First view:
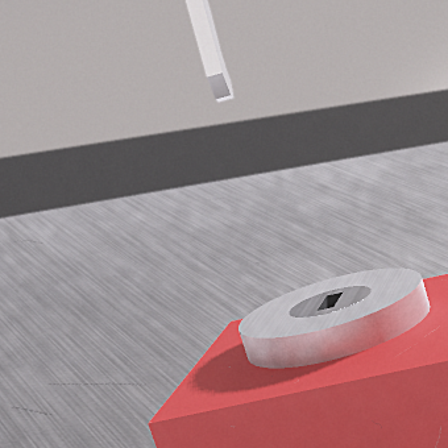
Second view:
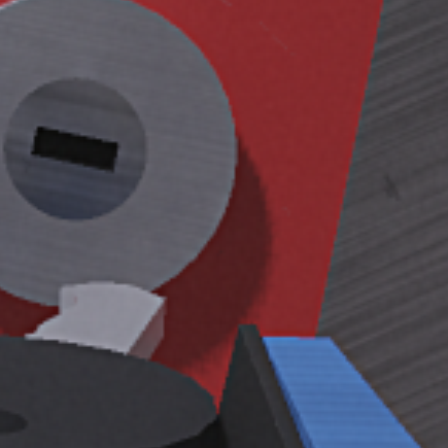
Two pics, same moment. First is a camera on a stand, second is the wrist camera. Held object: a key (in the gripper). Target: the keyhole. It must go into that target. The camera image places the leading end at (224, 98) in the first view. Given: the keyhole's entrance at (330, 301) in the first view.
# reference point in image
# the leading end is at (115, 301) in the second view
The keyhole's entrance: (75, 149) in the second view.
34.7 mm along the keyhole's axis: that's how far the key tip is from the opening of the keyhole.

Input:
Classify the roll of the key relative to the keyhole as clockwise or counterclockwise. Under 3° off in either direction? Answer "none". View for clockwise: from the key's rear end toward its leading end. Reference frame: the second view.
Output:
Counterclockwise

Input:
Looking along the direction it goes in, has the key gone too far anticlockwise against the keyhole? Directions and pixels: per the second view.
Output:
Yes

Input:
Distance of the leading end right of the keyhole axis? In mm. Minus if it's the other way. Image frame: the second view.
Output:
-1.4

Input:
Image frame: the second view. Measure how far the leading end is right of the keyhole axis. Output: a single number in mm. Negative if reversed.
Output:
-1.4

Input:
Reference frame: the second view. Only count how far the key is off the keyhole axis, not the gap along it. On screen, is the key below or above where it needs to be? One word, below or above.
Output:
below

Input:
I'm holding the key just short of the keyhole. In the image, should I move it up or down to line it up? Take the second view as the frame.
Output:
up

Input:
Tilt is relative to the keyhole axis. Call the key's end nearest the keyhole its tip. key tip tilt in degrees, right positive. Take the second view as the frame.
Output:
19

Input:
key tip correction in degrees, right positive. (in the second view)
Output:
-19
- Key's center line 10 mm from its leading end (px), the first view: (207, 35)
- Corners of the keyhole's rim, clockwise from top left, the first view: (326, 295), (343, 292), (333, 307), (316, 311)
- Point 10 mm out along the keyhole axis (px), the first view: (312, 242)
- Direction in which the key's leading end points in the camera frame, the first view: [0.26, 0.96, 0.02]
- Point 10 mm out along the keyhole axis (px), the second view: (89, 162)
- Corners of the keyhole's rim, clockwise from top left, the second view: (36, 125), (119, 143), (113, 172), (30, 154)
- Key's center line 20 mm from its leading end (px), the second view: (53, 374)
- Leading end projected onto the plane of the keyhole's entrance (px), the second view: (60, 217)
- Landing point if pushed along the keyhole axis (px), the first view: (291, 310)
